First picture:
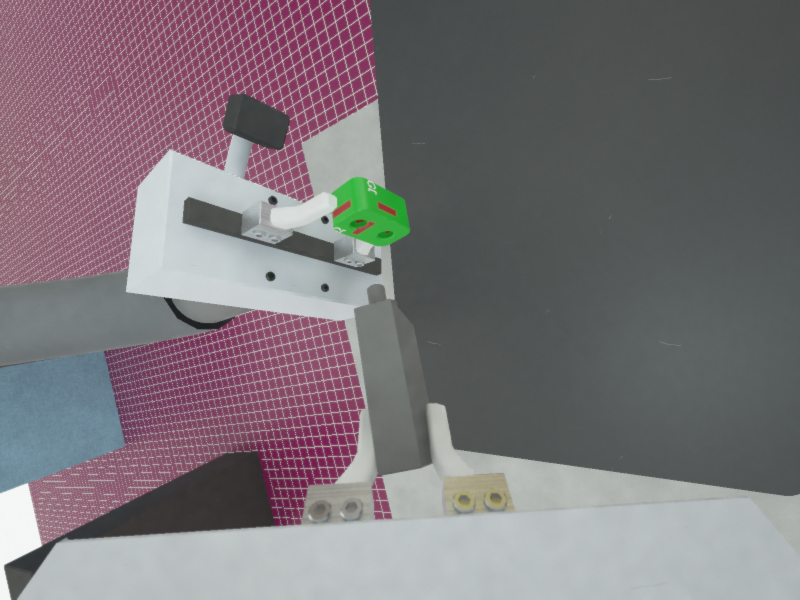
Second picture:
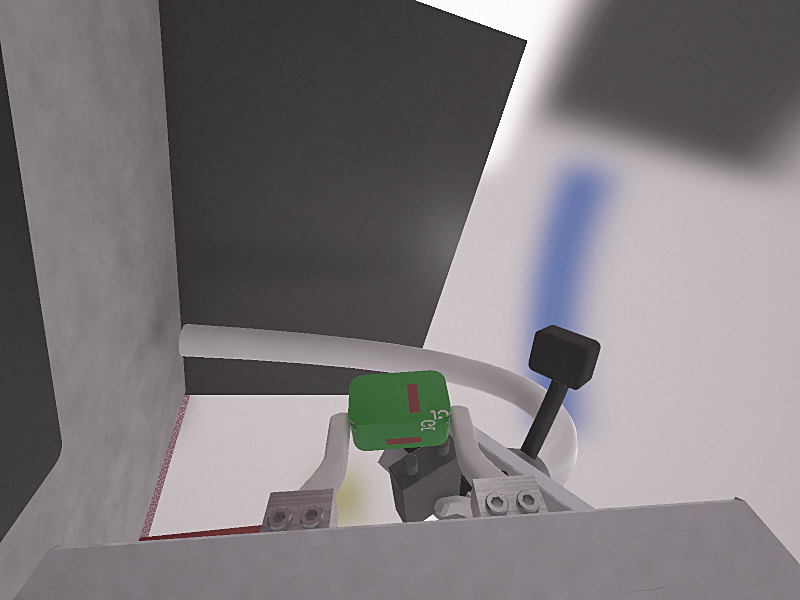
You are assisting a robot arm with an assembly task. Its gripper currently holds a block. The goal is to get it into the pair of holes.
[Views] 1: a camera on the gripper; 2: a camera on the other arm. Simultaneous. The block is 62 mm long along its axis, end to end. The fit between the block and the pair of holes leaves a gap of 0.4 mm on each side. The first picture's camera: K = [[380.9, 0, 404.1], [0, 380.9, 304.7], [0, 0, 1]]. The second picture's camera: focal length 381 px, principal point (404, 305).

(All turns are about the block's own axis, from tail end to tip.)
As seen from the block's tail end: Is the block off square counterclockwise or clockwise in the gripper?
Counterclockwise
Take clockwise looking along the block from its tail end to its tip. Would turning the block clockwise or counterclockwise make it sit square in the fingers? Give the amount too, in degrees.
14° clockwise
